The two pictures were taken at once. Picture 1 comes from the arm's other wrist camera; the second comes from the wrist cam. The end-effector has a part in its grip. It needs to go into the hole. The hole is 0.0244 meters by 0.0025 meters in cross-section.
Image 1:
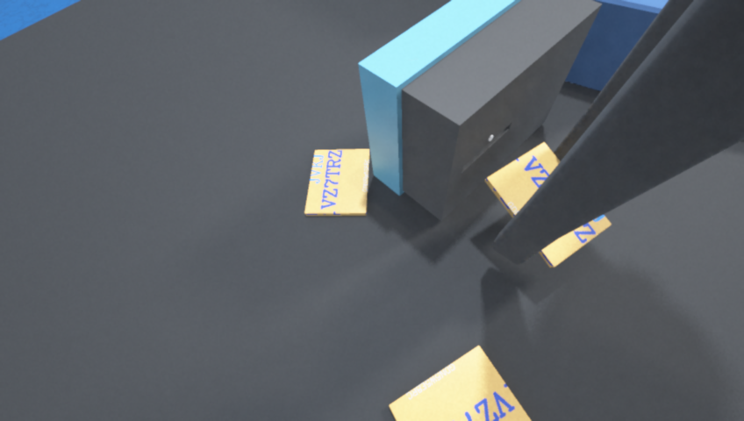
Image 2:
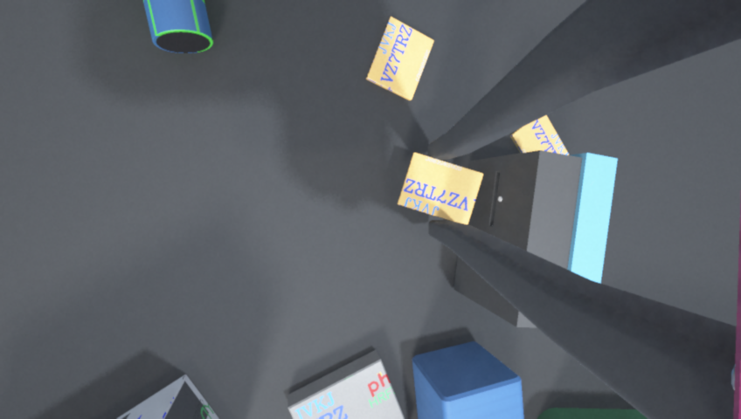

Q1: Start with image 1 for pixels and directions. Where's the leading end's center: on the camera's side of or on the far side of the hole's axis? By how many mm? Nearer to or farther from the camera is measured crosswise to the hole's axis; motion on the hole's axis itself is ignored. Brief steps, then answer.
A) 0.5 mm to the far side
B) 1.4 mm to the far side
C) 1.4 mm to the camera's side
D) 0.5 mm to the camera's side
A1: Image 1: leading end at x=514, y=160, hole at x=487, y=147
Image 2: leading end at x=474, y=199, hole at x=494, y=198
Let g be the gap along the axis, d the offset away from image 1's camera, and s the offset downward in image 1
s ≈ -0.9 mm
In image 1 it looks 9.4 mm out along the axis: 0.96 g + 0.27 d = 9.4
In image 2 it looks 1.6 mm across the axis (down is positive): 0.68 d - 0.73 s = 1.6
Solving: g = 9.4 mm, d = 1.4 mm
=> B
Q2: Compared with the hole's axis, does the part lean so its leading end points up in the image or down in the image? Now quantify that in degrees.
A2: 19 degrees up
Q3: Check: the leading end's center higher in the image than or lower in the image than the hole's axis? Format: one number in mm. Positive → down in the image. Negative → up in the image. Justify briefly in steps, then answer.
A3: Leading end at x=514, y=160, hole at x=487, y=147
Gap along the axis ≈ 9.4 mm
Pushed straight in, it lands at x=490, y=145
Its miss has a component of 2.8 px up in the image
Scale that way ≈ 3.23 px/mm
Offset = 2.8 / 3.23 = 0.9 mm
=> -0.9
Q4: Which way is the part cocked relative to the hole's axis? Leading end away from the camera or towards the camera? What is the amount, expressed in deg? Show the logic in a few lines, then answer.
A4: If it were straight, the part would be seen about 79° from end-on
It's seen about 85° from end-on
Its tail end leans 85 - 79 = 6° away from the camera, so its leading end points towards the camera
=> 6 degrees towards
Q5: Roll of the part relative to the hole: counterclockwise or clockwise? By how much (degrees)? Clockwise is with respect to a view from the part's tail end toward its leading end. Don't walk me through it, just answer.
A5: 1 degree counterclockwise
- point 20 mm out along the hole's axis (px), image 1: x=542, y=181
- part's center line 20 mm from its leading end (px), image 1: x=555, y=212
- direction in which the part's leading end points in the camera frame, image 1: [-0.54, -0.82, 0.20]
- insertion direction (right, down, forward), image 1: [-0.69, -0.59, 0.42]
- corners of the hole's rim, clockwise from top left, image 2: x=496, y=171, x=499, y=171, x=492, y=226, x=489, y=225
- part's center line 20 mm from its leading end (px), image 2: x=431, y=186
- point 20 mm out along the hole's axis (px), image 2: x=454, y=193
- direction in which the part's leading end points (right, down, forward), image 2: [0.95, 0.30, -0.04]
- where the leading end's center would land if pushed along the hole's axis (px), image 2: x=493, y=202
